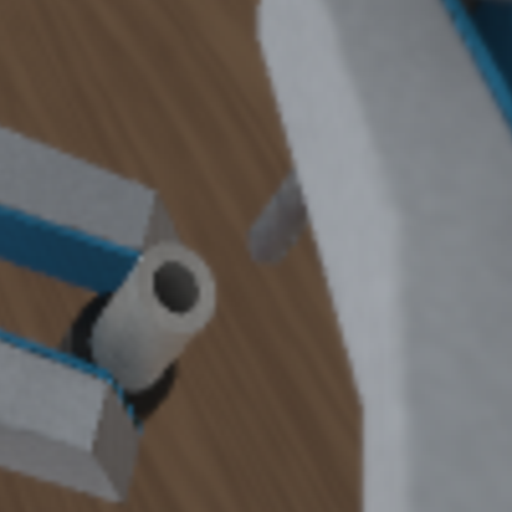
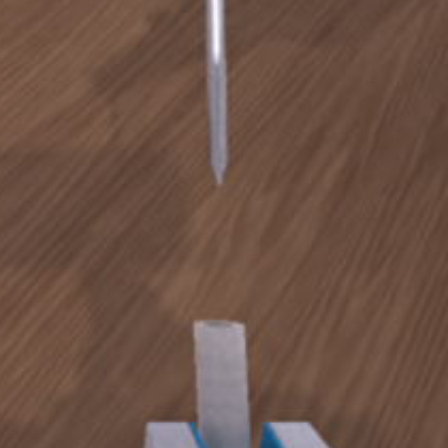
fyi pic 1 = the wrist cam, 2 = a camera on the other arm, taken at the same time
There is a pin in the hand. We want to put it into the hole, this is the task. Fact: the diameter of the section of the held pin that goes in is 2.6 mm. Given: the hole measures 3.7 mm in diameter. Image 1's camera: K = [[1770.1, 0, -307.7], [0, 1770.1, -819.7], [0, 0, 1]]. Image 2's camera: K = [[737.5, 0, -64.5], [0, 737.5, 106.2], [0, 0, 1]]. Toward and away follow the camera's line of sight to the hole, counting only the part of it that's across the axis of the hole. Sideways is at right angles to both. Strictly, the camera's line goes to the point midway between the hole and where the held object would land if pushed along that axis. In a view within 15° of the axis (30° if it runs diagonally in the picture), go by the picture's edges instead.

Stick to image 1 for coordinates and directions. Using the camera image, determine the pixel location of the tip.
[255, 259]
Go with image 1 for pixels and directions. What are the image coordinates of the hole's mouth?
[175, 287]
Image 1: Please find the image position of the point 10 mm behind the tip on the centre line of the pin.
[285, 218]
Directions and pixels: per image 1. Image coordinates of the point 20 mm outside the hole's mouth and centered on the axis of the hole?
[234, 214]
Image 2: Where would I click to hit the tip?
[218, 185]
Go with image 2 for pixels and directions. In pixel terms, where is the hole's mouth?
[218, 324]
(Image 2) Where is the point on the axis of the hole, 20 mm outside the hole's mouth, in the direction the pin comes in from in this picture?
[211, 175]
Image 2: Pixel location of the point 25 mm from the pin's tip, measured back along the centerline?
[214, 11]
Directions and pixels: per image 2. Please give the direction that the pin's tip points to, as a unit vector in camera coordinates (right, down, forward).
[-0.01, 1.00, -0.09]
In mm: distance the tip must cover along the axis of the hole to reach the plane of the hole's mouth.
18.6 mm
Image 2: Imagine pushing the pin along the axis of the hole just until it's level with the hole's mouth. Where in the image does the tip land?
[224, 321]
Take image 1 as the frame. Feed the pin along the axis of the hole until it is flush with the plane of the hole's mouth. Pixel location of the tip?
[198, 323]
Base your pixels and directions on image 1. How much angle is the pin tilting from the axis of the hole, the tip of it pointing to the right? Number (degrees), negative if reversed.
2.1
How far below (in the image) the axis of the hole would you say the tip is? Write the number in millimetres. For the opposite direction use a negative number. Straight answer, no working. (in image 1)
2.5
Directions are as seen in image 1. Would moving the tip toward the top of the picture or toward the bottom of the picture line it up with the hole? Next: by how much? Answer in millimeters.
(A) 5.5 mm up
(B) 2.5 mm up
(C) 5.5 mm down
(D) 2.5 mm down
B
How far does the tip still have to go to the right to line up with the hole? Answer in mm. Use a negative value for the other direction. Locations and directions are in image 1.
-1.3
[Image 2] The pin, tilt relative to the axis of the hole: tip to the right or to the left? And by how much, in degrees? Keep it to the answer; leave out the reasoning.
left, 1.4°
